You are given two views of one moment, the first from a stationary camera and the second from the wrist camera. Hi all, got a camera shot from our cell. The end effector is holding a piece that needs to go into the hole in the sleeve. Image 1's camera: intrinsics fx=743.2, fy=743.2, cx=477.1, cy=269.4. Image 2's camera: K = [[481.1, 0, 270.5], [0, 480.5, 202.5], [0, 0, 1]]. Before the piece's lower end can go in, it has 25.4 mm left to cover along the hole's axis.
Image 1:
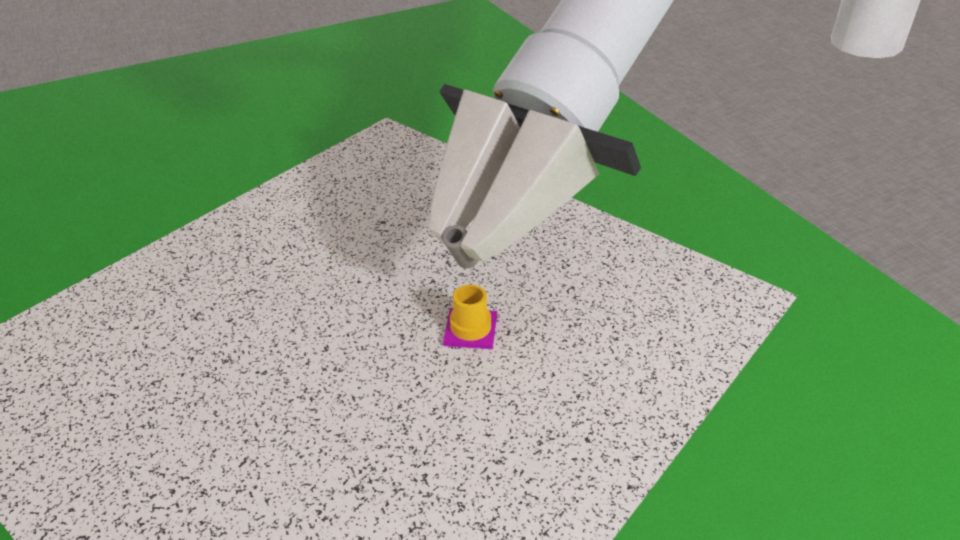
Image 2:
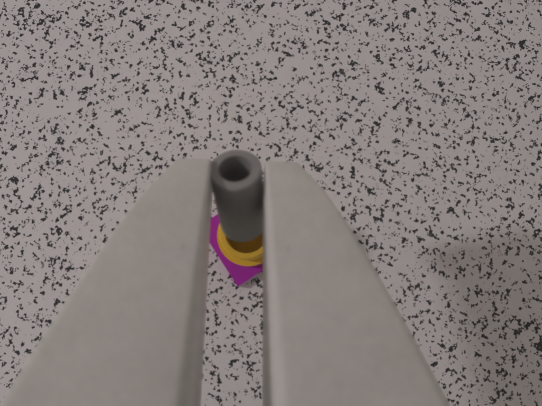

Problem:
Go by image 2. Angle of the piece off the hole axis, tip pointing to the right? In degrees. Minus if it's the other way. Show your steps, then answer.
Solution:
Tip at (243, 222)
20 mm back along its center line: (236, 176)
If it were straight, that would be at (239, 213)
The difference has a component of 3.8 px to the left
At about 4.3 px/mm, that's 3.8 / 4.3 = 0.9 mm
Its tail end leans asin(0.9 / 20) = 3° that way, so its tip points to the right
Answer: 3
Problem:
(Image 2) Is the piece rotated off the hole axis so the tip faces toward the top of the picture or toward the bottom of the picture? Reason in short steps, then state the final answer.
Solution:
Tip at (243, 222)
20 mm back along its center line: (236, 176)
If it were straight, that would be at (239, 213)
The difference has a component of 38.7 px toward the top of the picture
At about 4.24 px/mm, that's 38.7 / 4.24 = 9.1 mm
Its tail end leans asin(9.1 / 20) = 27° that way, so its tip points toward the bottom of the picture
Answer: down
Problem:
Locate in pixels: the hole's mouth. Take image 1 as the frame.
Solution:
(469, 295)
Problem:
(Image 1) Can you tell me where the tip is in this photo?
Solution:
(468, 257)
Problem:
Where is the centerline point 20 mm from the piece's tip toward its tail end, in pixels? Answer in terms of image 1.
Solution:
(456, 238)
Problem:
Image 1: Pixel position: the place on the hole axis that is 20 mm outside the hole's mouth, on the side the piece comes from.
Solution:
(468, 265)
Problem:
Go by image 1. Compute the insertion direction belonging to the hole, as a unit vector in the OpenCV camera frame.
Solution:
[0.02, 0.76, 0.65]
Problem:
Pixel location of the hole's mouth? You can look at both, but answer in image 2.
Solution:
(246, 231)
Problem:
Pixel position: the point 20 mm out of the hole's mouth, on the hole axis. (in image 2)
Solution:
(243, 225)
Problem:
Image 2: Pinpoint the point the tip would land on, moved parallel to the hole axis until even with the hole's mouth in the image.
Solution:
(246, 230)
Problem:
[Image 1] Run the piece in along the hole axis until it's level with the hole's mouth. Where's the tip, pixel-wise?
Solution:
(469, 295)
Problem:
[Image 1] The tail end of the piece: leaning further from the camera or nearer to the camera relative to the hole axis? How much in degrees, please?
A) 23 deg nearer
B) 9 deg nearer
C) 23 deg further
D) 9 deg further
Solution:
A
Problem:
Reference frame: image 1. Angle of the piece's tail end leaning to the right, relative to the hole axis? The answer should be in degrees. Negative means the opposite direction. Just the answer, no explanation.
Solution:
-15
